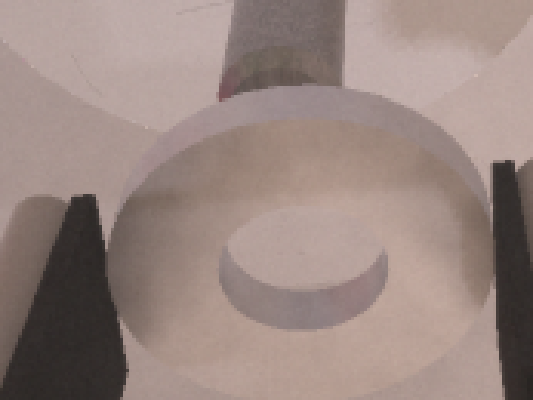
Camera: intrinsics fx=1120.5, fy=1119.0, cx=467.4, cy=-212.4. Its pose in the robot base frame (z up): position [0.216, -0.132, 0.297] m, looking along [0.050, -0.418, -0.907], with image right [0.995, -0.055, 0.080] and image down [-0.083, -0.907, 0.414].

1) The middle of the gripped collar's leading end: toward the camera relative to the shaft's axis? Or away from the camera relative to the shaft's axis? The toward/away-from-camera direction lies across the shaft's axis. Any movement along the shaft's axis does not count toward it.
away

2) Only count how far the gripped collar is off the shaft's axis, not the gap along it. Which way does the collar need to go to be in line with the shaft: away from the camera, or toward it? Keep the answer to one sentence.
It needs to go toward the camera.

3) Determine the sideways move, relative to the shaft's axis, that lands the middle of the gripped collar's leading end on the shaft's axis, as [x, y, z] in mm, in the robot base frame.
[-3.1, 4.3, 0.0]

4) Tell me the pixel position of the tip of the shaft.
(279, 106)

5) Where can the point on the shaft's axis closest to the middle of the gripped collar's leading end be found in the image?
(269, 202)

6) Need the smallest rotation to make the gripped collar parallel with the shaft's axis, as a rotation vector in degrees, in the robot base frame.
[0, 0, 0]

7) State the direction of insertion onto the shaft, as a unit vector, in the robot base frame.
[0.00, 0.00, -1.00]

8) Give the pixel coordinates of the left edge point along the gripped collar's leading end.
(116, 224)

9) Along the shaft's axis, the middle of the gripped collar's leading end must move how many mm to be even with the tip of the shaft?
13.9 mm

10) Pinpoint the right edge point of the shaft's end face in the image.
(328, 109)

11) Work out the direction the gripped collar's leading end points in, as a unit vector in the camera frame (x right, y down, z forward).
[-0.08, -0.41, 0.91]

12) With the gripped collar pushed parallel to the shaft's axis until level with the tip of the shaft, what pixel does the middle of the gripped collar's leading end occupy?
(312, 134)

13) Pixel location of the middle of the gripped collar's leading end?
(306, 231)
